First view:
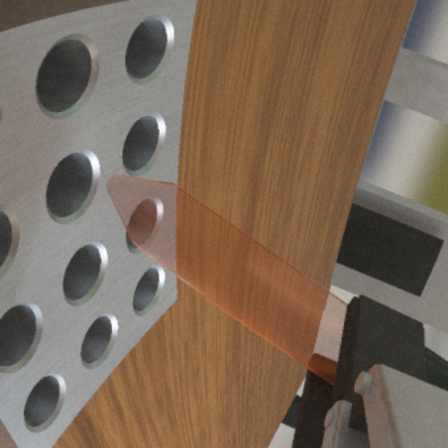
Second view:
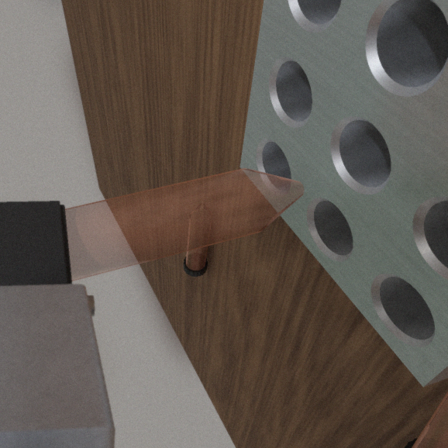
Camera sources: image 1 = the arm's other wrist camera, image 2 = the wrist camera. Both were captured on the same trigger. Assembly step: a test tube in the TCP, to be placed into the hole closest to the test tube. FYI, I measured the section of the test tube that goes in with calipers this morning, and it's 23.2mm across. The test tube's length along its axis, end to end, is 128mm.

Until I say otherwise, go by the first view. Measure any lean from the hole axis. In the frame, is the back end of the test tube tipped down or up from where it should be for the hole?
down

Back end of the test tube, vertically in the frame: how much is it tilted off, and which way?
12.0°, down

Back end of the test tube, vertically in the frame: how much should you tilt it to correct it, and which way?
12.0°, up

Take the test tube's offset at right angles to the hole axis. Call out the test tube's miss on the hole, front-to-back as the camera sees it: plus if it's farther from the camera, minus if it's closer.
-4.0 mm

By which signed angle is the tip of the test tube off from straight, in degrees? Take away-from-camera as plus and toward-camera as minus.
-7.0°

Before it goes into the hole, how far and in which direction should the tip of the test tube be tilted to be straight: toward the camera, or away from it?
7.0° away from the camera

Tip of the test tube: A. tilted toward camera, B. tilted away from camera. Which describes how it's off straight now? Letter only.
A

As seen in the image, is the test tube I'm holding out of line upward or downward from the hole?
upward
